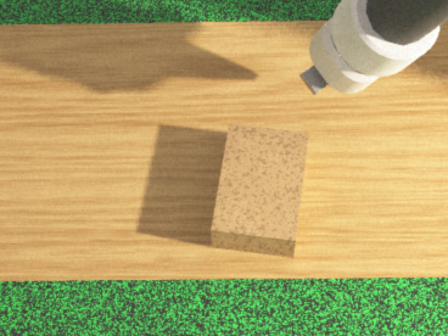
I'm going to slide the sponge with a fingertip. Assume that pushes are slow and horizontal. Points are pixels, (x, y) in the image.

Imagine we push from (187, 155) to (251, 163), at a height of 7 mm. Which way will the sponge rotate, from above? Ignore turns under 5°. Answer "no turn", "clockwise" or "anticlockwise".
clockwise
